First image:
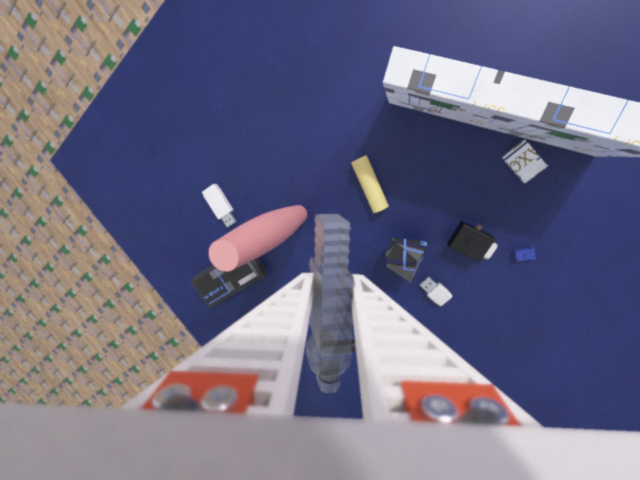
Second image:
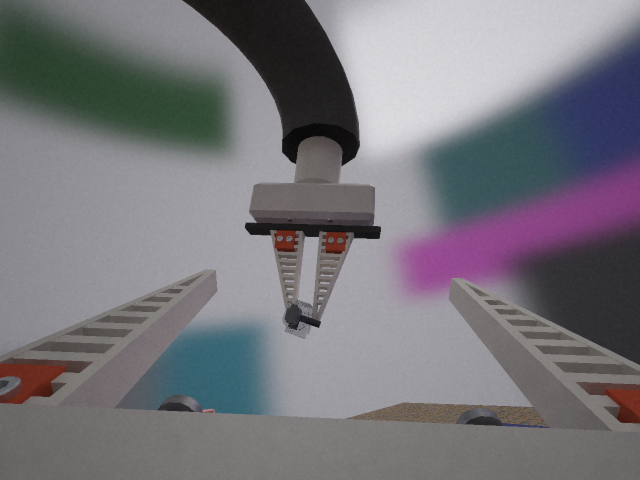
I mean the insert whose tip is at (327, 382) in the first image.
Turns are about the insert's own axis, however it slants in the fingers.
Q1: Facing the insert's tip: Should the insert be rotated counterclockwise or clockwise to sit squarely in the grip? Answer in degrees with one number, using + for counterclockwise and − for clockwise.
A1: 14.4
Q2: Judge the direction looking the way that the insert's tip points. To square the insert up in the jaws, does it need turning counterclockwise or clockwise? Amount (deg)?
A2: Clockwise, 14.4°
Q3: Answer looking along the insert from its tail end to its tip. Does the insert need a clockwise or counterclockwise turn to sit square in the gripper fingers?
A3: Clockwise
